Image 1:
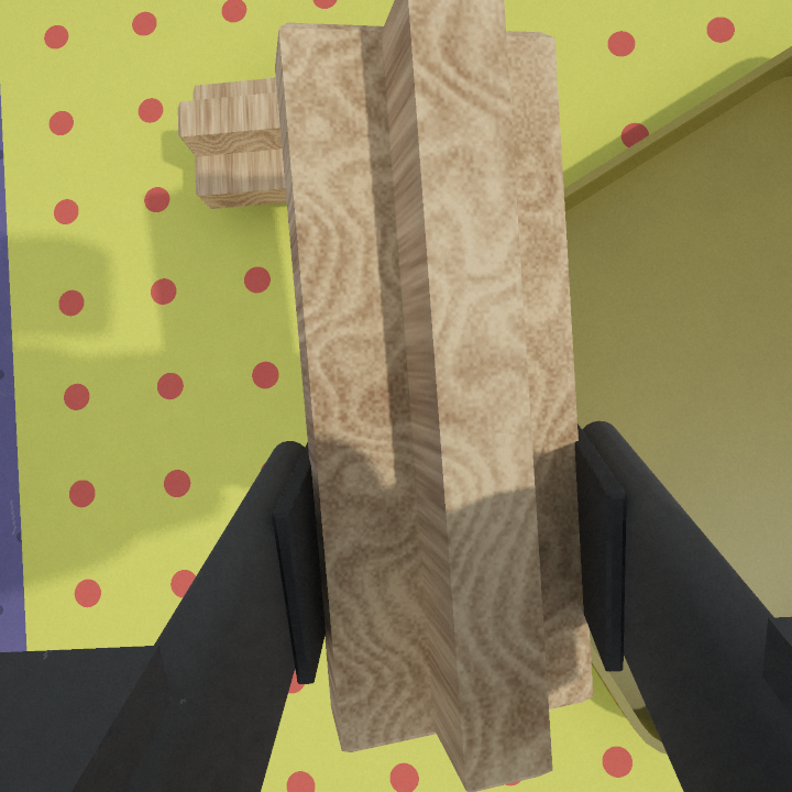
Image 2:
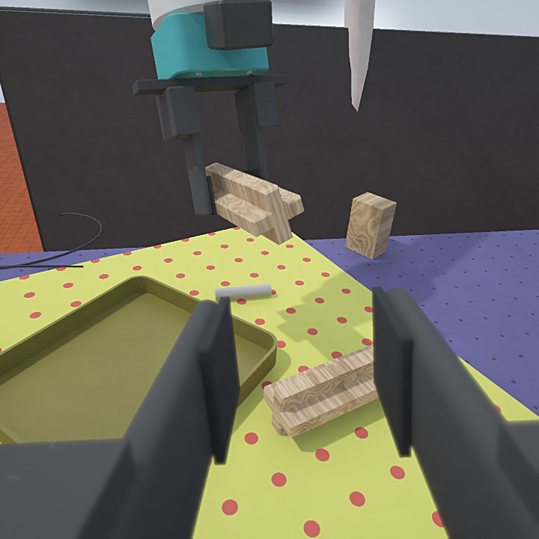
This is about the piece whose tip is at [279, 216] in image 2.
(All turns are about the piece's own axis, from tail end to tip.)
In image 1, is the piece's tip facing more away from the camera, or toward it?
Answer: away

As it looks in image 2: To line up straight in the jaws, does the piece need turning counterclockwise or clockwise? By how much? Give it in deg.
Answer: clockwise, 17 degrees

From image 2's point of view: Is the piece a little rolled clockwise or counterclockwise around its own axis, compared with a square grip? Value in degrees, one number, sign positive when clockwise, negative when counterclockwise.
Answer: -17
